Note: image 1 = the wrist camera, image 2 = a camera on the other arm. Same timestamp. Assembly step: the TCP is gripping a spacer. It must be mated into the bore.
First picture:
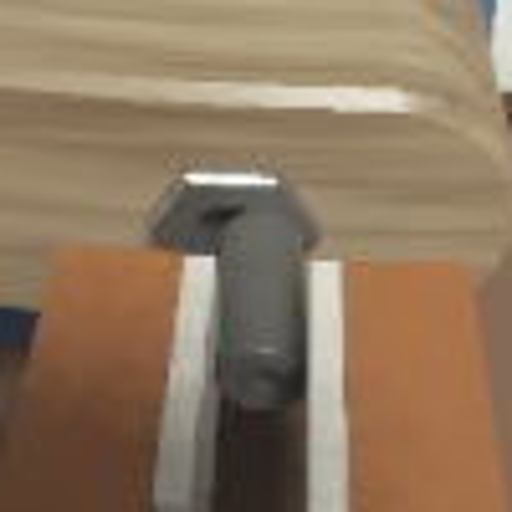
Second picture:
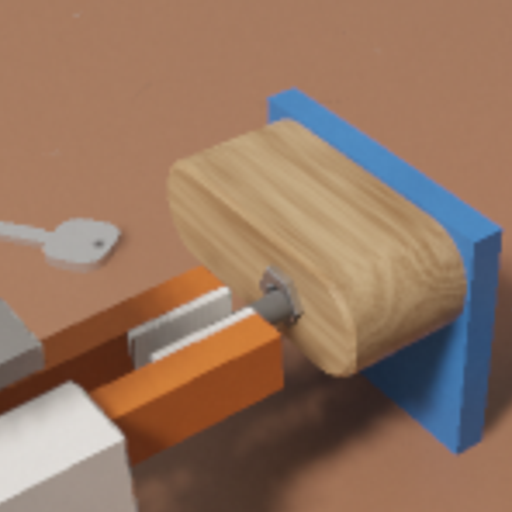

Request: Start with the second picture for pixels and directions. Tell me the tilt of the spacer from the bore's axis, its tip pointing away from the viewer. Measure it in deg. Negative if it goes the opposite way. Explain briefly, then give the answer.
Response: Tip at (281, 304)
10 mm back along its center line: (243, 324)
If it were straight, that would be at (242, 323)
The difference has a component of 0.6 px toward the viewer
At about 1.93 px/mm, that's 0.6 / 1.93 = 0.3 mm
Its rear end leans asin(0.3 / 10) = 2° that way, so its tip points away from the viewer
=> 2
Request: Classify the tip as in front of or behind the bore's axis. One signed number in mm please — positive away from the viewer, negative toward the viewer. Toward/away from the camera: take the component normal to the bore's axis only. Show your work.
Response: The second picture: tip at (281, 304), bore at (276, 298)
The first picture: tip at (260, 241), bore at (231, 238)
Let g be the gap along the axis, d the offset away from the second picture's camera, and s the offset downward in the second picture
s ≈ 1.6 mm
In the second picture it looks -0.4 mm out along the axis: 0.9 g + 0.43 d = -0.4
In the first picture it looks 2.3 mm across the axis (right is positive): -0.65 d + 0.76 s = 2.3
Solving: g = 0.4 mm, d = -1.7 mm
=> -1.7
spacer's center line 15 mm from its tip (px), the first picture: (262, 371)
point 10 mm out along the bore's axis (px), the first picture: (223, 320)
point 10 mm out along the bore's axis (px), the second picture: (237, 317)
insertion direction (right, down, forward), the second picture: [0.78, -0.43, 0.45]
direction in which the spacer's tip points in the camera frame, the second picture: [0.75, -0.46, 0.48]
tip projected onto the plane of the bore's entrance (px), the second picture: (282, 303)
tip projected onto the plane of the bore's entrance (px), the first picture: (260, 239)
